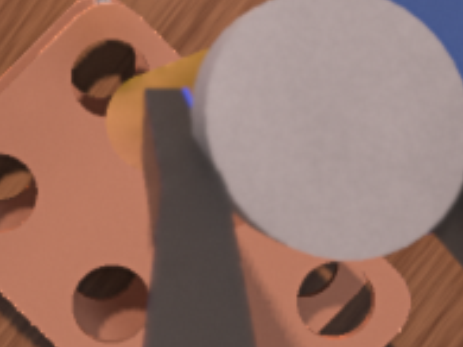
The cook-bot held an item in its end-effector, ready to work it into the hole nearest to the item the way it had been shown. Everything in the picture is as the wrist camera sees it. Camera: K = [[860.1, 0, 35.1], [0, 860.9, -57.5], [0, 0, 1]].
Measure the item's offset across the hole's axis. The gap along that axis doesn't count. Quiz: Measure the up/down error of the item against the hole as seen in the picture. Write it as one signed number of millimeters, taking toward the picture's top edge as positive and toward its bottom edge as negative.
-2 mm
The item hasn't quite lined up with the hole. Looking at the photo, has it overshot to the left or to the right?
It has overshot to the right.
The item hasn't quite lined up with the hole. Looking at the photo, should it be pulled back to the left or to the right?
It should be pulled back to the left.
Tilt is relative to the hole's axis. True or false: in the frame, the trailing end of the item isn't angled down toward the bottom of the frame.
True
